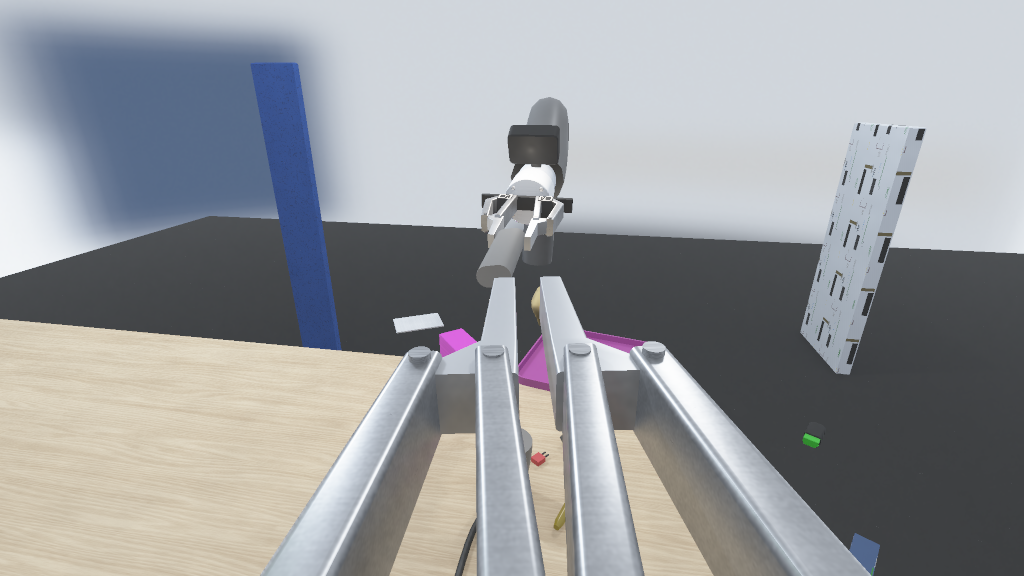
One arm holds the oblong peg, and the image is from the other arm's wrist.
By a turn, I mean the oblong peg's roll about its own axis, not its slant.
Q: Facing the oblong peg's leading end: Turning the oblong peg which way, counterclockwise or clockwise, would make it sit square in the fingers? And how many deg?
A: Clockwise, 11°
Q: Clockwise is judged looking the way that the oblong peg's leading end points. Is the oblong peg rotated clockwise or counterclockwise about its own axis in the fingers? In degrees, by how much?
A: Clockwise, 11°
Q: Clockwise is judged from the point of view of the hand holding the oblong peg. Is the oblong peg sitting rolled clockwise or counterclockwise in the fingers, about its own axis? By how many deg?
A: Clockwise, 11°
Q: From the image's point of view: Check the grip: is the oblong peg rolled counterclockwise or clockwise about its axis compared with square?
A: Counterclockwise
